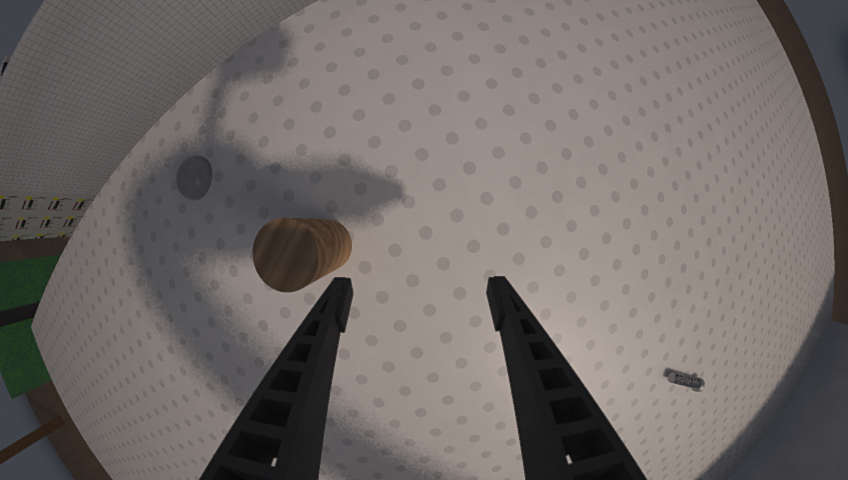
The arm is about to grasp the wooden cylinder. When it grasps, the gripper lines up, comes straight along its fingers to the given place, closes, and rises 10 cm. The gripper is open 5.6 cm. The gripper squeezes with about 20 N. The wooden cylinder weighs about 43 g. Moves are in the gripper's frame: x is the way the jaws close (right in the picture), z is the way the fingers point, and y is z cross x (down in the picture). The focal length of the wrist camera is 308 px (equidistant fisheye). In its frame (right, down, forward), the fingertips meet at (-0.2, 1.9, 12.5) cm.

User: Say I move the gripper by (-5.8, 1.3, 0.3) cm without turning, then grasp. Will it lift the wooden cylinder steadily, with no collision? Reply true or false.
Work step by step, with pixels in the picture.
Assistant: Open fingertips: (246, 297) and (352, 302)
Their height above the table: 7.4 cm
Way in: clear.
Between the pads: nothing. They close 0.3 cm short of it.
Answer: false

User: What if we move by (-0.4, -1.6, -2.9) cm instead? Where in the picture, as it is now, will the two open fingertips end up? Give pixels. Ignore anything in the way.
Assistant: (319, 307) and (497, 307)

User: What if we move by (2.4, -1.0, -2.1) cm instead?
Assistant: (408, 304) and (563, 298)
